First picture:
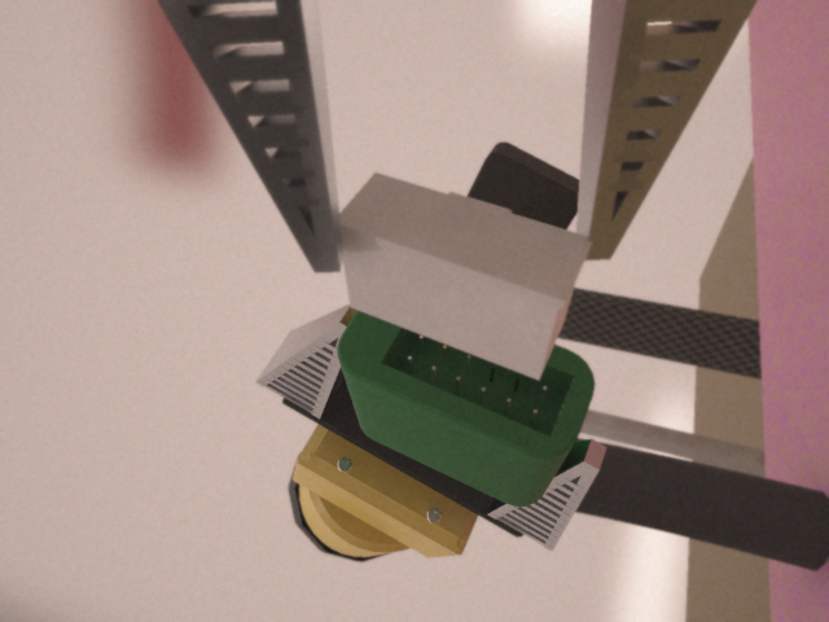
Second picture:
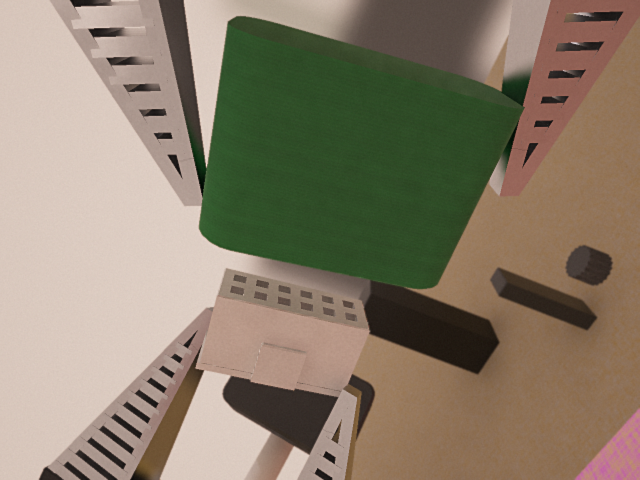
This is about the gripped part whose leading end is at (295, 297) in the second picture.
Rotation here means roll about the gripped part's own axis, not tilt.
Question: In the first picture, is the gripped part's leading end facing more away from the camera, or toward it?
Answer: away

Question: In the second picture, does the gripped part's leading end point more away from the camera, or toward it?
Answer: toward

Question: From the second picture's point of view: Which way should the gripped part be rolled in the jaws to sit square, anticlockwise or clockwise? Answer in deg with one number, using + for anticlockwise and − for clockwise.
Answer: -28

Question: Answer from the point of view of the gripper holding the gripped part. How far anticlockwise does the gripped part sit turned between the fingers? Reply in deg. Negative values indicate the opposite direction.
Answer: -28

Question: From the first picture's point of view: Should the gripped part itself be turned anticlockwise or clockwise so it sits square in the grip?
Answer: anticlockwise
